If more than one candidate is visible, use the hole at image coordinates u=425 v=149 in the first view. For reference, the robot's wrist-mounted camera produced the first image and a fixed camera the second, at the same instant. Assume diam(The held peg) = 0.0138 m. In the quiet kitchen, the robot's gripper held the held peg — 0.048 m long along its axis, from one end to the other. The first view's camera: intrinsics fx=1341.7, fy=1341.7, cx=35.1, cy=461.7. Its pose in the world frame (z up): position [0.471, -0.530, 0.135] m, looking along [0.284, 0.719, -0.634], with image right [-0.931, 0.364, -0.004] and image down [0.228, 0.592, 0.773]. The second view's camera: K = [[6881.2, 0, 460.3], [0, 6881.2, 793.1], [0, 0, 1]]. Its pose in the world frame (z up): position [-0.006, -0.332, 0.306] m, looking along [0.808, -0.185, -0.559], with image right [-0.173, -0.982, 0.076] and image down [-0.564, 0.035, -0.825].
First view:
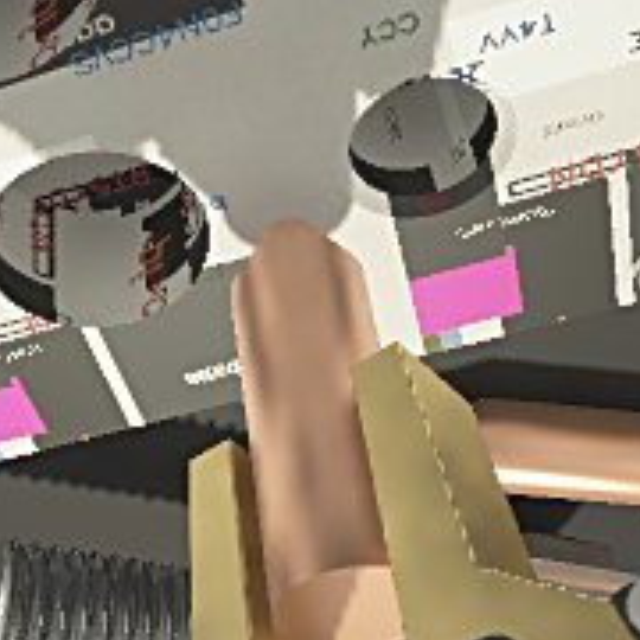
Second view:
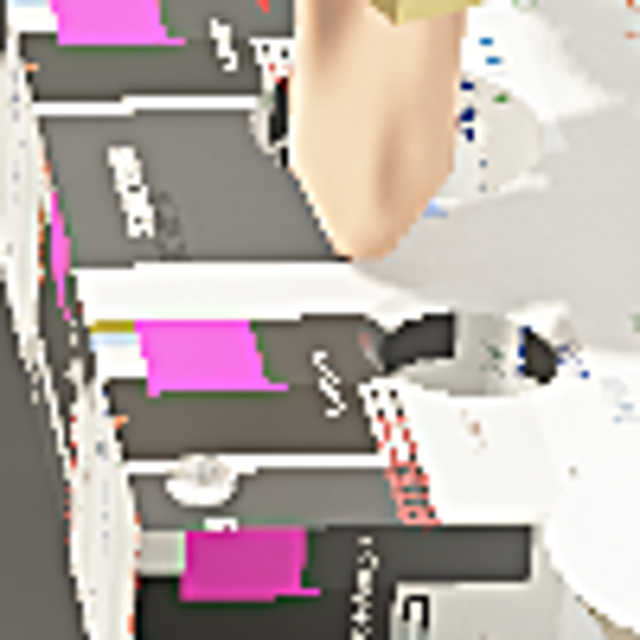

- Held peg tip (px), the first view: (288, 236)
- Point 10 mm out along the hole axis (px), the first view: (443, 213)
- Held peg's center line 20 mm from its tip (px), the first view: (312, 371)
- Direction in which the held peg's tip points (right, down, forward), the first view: [0.00, -0.77, 0.63]
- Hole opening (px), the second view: (470, 340)
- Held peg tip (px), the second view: (364, 245)
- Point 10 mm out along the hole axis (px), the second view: (480, 233)
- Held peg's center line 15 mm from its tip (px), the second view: (376, 85)
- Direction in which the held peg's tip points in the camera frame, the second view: [-0.08, 0.83, 0.56]
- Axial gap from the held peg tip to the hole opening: 0 mm
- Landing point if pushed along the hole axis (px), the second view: (364, 246)
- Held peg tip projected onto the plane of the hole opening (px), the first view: (288, 235)

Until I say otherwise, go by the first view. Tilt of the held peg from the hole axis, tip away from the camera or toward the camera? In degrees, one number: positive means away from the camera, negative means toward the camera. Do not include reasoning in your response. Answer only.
0

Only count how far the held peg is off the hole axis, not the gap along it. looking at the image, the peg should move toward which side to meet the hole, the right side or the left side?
the right side

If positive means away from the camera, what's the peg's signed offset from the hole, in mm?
+7 mm

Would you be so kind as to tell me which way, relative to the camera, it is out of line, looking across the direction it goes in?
Away from the camera

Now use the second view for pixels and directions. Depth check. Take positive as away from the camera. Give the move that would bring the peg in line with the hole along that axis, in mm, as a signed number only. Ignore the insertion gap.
-14

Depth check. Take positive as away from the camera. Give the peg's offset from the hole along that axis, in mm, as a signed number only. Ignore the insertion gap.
+14
